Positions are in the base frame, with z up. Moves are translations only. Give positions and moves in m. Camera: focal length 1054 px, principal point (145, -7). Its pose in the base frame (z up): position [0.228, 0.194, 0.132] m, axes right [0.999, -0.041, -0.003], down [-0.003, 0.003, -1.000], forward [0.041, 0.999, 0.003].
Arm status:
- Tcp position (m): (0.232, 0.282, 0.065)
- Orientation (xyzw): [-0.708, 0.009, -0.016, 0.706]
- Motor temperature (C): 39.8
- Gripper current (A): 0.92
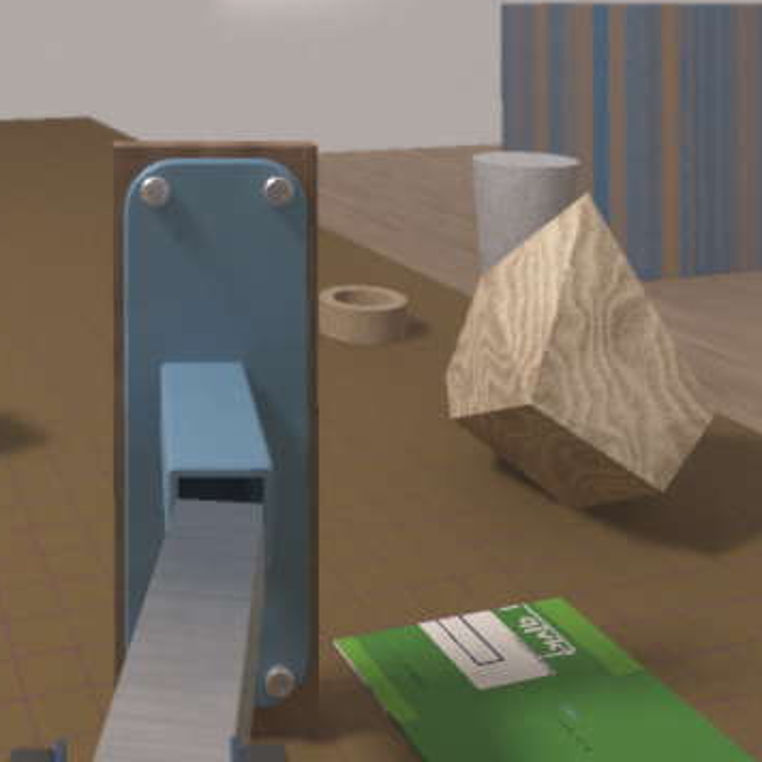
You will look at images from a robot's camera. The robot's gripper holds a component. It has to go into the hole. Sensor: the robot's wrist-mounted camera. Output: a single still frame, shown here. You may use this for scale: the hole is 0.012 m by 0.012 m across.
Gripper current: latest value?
0.92 A
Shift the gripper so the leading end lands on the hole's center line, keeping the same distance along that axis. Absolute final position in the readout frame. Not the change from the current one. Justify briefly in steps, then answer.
Now at (0.232, 0.282, 0.065)
Move by (0.001, 0.000, 0.000)
x: 0.232 + 0.001 = 0.233
y: 0.282 + 0.000 = 0.282
z: 0.065 + 0.000 = 0.065
Final answer: (0.233, 0.282, 0.065)
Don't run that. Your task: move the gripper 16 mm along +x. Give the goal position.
(0.248, 0.282, 0.065)
